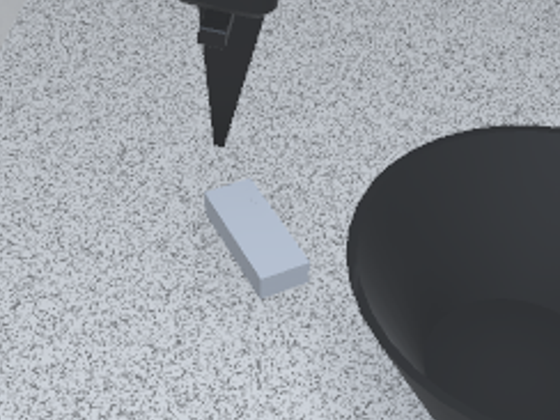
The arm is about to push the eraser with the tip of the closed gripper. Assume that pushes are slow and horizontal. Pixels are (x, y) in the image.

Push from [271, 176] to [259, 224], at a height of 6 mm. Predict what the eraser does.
It slides, and turns counterclockwise by about 15° (seen from above).
